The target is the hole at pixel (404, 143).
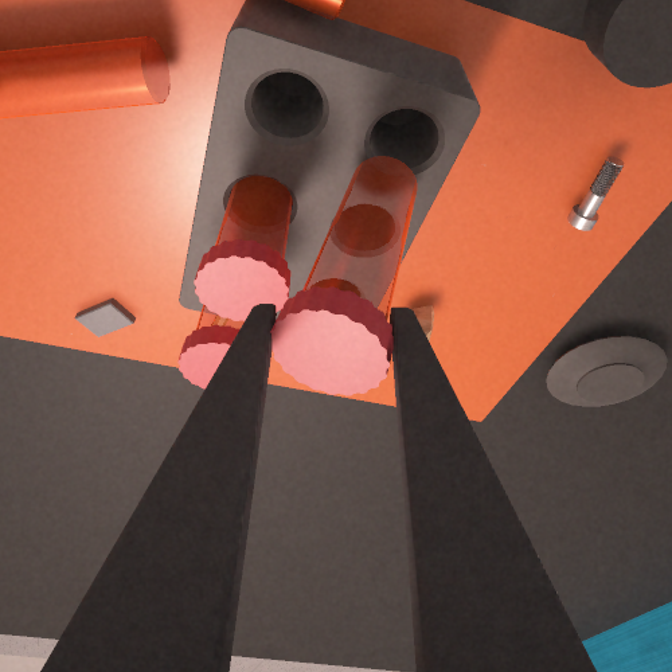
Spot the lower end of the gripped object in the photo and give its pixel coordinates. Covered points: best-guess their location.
[384, 183]
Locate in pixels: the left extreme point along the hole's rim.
[370, 147]
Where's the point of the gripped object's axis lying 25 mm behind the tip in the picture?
[372, 222]
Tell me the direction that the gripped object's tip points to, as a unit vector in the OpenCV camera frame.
[0.22, -0.56, 0.80]
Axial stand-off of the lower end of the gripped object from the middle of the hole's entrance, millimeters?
3.7 mm
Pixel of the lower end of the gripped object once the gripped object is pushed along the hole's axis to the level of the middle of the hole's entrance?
[384, 178]
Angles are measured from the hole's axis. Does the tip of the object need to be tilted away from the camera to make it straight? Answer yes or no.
no
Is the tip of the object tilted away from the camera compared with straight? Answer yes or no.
yes
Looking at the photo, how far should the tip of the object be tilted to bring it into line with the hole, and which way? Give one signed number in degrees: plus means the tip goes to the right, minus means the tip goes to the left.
-12°
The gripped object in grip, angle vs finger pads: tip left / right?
right
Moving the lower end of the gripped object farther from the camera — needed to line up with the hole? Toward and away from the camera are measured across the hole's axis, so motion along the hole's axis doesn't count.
no
